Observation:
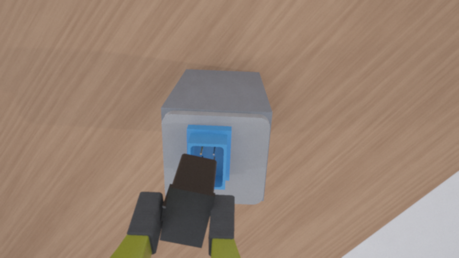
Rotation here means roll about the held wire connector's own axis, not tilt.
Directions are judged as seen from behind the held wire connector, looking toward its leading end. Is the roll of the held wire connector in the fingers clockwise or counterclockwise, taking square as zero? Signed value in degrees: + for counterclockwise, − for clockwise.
-11
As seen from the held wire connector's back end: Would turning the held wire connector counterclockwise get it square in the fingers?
Yes
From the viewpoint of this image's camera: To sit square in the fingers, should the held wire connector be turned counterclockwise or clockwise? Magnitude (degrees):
Counterclockwise, 11°
